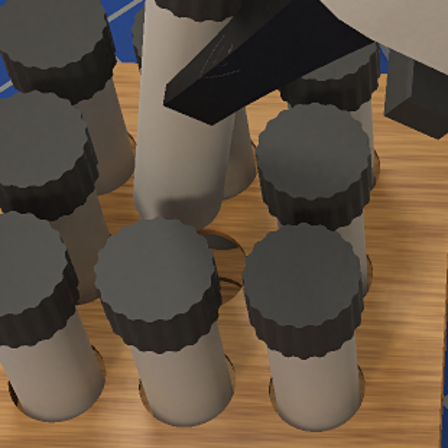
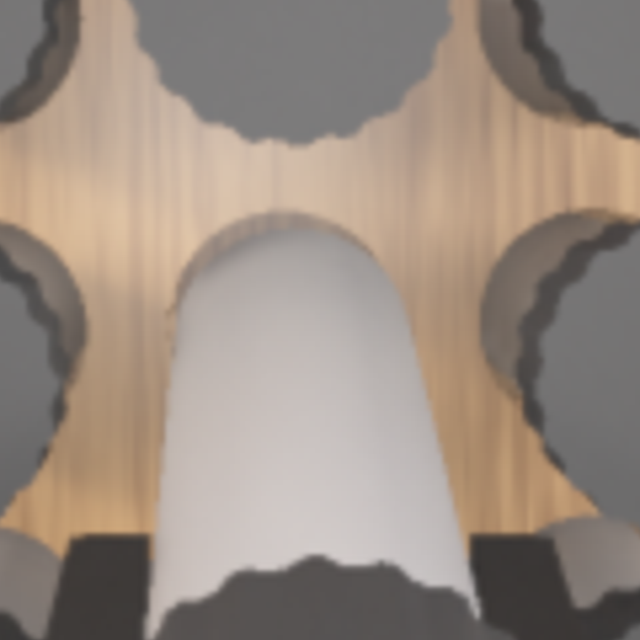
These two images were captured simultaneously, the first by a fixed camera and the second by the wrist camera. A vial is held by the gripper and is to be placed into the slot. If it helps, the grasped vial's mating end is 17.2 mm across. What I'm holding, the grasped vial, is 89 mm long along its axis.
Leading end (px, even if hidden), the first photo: (177, 198)
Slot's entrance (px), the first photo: (201, 269)
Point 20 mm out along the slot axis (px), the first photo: (190, 222)
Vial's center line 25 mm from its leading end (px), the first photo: (184, 132)
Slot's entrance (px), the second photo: (283, 325)
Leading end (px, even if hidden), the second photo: (292, 339)
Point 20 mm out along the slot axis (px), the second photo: (288, 347)
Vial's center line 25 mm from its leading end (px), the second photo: (299, 441)
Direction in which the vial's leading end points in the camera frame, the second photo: [0.00, -0.35, 0.94]
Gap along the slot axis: 29.1 mm
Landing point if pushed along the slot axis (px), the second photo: (284, 309)
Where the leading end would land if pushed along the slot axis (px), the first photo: (194, 268)
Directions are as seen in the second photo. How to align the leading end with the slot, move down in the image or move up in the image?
Down
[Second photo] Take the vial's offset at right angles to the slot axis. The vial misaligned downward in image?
No
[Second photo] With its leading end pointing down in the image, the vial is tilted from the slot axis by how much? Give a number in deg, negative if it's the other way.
-10
